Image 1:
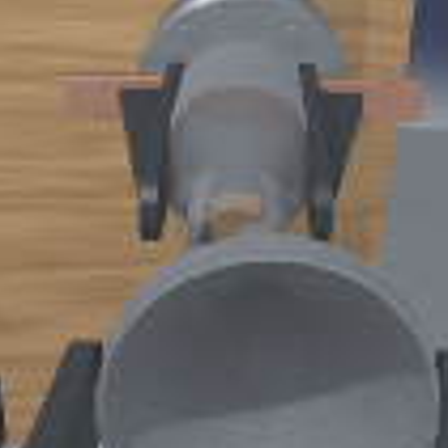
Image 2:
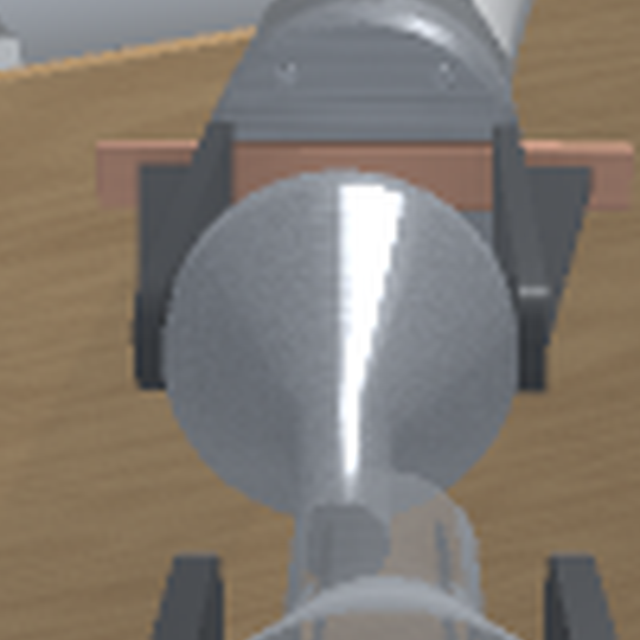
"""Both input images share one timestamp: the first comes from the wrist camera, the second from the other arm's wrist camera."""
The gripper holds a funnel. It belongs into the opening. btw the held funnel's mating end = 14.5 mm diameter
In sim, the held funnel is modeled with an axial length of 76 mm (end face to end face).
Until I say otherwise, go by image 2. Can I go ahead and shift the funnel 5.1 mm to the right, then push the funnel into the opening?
Yes. It's already straight, so go ahead.

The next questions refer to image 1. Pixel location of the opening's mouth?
(234, 242)

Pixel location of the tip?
(257, 247)

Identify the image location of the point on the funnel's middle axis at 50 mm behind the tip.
(264, 345)

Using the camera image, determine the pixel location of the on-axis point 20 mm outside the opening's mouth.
(232, 276)

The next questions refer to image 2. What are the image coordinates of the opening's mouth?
(383, 554)

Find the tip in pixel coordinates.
(342, 544)

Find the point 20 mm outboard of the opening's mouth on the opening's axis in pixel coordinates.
(383, 487)

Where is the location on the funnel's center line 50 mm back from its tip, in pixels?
(341, 396)

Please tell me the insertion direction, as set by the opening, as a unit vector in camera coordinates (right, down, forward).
[0.00, 0.29, -0.96]

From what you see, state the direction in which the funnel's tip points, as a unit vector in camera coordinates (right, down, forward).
[0.02, 0.29, -0.96]

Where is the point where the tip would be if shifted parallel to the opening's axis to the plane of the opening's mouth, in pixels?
(341, 554)

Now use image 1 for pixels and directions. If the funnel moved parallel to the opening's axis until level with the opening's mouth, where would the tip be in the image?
(257, 242)

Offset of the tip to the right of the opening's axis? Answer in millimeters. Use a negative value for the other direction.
5.1

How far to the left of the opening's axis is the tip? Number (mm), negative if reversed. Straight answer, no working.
-5.1
